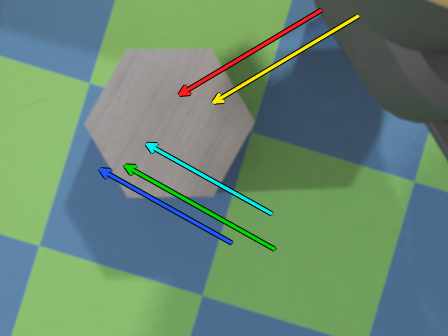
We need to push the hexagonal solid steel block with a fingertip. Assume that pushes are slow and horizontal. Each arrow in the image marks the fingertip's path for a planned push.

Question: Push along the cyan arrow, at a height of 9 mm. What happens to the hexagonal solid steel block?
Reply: It slides, and turns clockwise by about 40° (seen from above).

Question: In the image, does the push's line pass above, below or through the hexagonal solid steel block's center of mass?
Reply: Below it

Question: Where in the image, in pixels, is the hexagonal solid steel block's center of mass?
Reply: (171, 124)

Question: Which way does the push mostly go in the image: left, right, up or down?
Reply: left
